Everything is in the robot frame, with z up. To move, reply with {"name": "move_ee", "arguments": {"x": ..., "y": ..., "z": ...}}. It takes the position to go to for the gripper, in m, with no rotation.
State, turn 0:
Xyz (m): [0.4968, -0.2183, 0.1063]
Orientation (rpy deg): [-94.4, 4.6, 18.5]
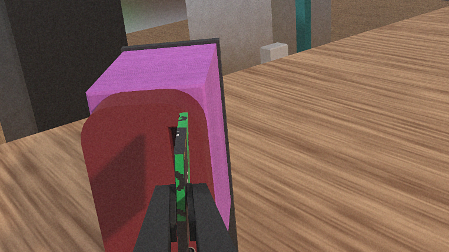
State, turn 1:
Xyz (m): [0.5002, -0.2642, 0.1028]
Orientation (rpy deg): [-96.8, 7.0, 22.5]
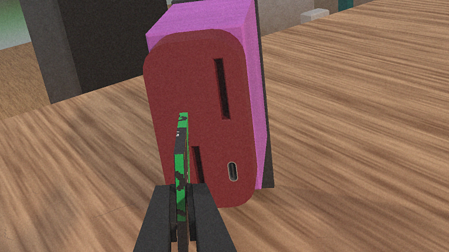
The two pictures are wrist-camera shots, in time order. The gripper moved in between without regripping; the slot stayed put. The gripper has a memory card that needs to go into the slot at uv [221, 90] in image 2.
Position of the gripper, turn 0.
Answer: [0.4968, -0.2183, 0.1063]

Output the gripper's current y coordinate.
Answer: -0.2642

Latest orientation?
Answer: [-96.8, 7.0, 22.5]
